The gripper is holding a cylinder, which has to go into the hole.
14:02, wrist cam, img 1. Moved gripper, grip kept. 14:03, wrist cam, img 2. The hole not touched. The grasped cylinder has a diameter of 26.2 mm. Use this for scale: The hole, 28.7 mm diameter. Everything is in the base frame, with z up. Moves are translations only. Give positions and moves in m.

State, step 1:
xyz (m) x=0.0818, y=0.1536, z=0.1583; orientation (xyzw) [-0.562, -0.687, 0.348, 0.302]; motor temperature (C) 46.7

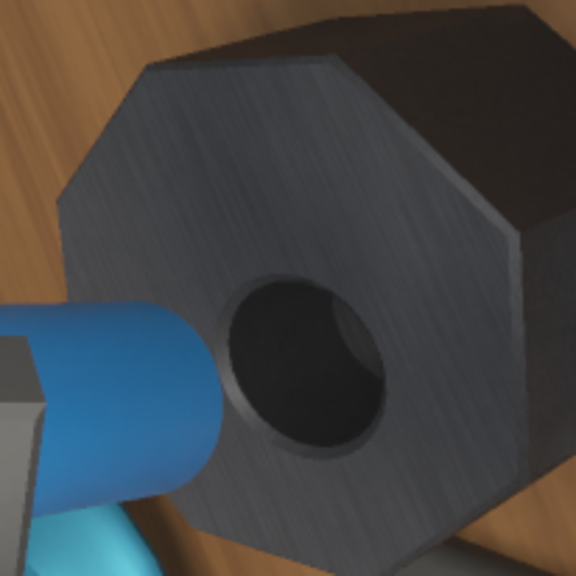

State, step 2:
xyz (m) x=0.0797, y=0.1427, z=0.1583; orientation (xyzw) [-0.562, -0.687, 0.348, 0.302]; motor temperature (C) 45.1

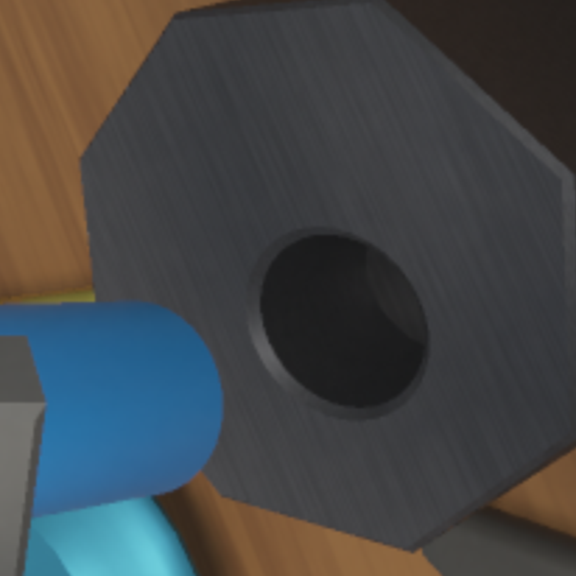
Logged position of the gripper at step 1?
x=0.0818, y=0.1536, z=0.1583
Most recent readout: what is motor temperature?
45.1 C
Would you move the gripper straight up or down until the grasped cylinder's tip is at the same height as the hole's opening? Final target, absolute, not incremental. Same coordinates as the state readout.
x=0.0797, y=0.1427, z=0.1087
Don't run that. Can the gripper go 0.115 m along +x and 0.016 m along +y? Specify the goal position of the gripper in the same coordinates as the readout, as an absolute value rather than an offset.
x=0.1947, y=0.1587, z=0.1583
